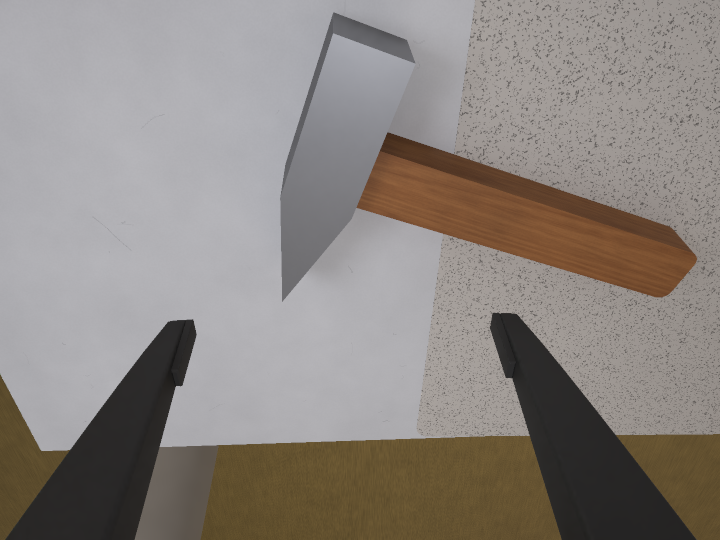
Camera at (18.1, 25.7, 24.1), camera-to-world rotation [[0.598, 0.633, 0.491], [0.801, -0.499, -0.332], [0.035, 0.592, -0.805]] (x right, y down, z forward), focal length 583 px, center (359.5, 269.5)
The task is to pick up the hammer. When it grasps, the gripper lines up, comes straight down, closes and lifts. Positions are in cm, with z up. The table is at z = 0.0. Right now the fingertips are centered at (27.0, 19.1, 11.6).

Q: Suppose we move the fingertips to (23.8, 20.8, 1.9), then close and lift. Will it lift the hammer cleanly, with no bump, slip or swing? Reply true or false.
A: false

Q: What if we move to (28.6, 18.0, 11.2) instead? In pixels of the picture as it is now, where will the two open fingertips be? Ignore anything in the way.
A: (210, 365) and (481, 358)

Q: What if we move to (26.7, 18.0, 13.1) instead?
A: (148, 376) and (462, 369)

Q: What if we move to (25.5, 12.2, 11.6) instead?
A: (3, 401) and (276, 394)

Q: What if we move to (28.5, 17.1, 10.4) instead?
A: (192, 357) and (450, 351)

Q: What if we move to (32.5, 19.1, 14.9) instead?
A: (316, 517) and (608, 507)

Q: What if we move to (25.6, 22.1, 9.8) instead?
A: (250, 202) and (548, 197)

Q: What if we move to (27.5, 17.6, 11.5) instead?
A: (174, 358) and (455, 351)
